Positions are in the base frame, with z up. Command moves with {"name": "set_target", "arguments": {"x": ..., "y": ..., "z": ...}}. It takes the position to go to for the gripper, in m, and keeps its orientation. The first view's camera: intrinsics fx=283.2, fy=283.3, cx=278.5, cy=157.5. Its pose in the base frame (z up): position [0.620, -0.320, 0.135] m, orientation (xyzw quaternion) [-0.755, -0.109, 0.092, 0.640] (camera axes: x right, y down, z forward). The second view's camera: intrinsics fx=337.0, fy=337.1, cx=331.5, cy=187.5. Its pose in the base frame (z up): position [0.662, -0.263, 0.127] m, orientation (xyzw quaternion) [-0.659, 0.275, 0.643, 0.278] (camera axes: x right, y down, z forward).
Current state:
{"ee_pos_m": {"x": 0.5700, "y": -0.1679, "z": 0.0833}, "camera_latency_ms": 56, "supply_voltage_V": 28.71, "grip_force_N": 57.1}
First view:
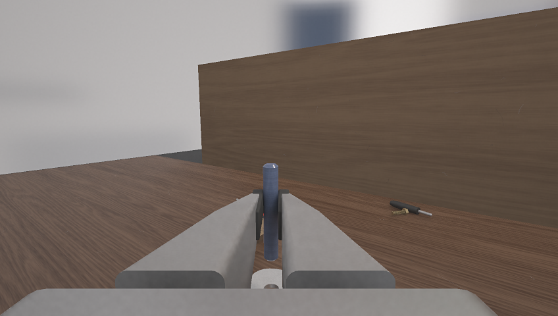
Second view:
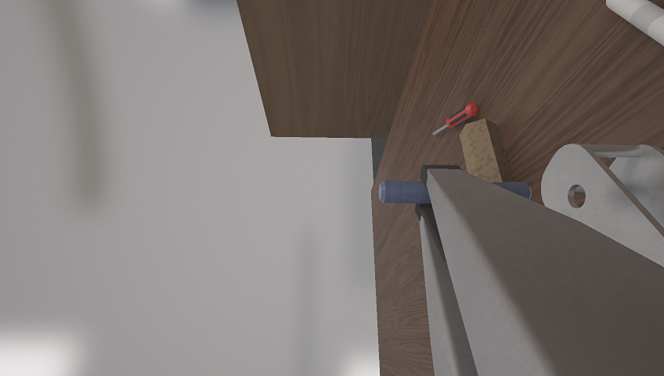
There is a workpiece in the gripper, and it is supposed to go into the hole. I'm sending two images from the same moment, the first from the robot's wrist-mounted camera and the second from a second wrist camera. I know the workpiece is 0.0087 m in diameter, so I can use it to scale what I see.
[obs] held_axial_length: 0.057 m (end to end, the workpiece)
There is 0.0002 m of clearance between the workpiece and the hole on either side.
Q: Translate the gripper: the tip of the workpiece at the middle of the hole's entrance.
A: {"name": "set_target", "arguments": {"x": 0.5705, "y": -0.1696, "z": 0.0649}}

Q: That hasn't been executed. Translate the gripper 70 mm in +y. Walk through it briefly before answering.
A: Now at {"x": 0.5700, "y": -0.1679, "z": 0.0833}
Move by {"x": 0.0000, "y": 0.0700, "z": 0.0000}
x: 0.5700 + 0.0000 = 0.5700
y: -0.1679 + 0.0700 = -0.0979
z: 0.0833 + 0.0000 = 0.0833
Answer: {"name": "set_target", "arguments": {"x": 0.5700, "y": -0.0979, "z": 0.0833}}
